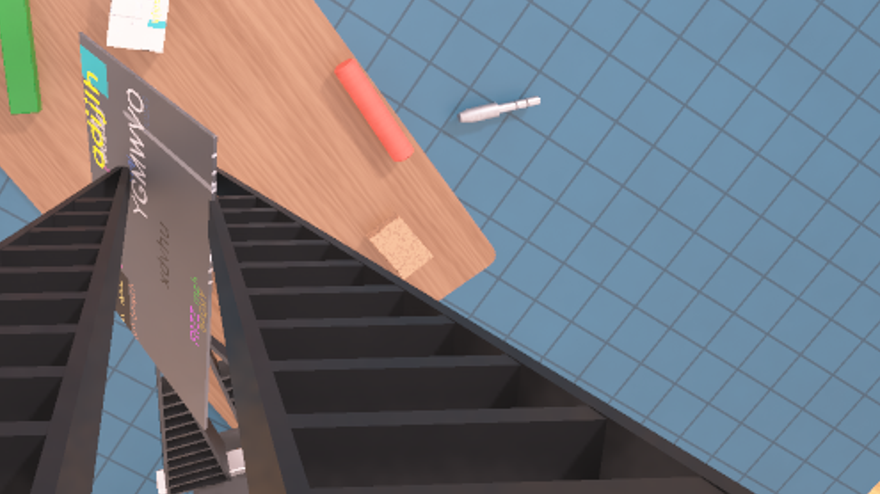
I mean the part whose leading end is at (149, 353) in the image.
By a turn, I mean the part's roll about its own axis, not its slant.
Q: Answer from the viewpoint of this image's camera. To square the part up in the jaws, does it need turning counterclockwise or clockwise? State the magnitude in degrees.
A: 32° clockwise
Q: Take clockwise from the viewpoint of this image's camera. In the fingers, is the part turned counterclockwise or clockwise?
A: Counterclockwise
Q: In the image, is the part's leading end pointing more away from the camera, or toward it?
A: Away
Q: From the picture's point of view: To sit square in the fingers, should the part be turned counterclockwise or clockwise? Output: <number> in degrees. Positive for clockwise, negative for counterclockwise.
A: 32
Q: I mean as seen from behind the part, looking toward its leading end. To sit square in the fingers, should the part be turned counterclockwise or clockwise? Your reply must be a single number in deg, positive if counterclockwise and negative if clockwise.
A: -32
